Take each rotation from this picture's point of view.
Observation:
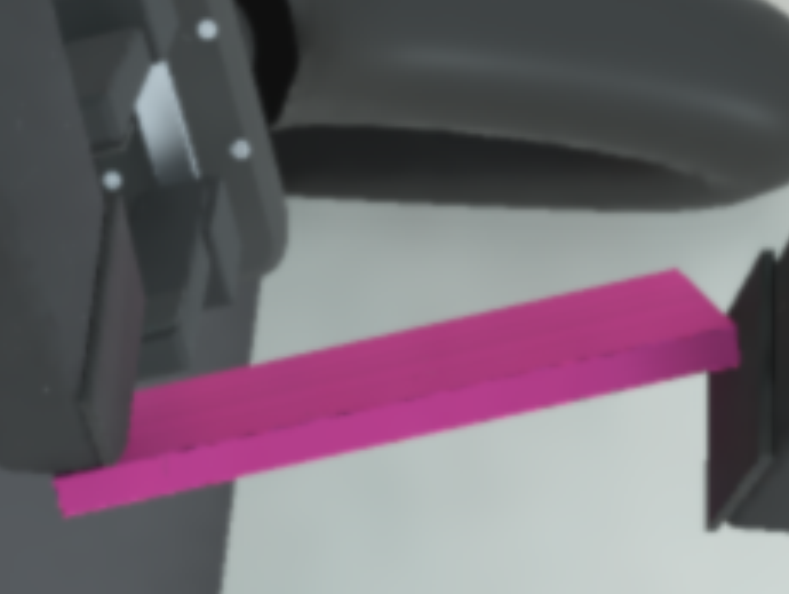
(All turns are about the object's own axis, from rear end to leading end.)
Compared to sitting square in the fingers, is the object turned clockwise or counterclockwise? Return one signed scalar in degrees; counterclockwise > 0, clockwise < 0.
17.8
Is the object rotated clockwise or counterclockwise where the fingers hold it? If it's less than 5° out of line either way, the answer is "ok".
Counterclockwise
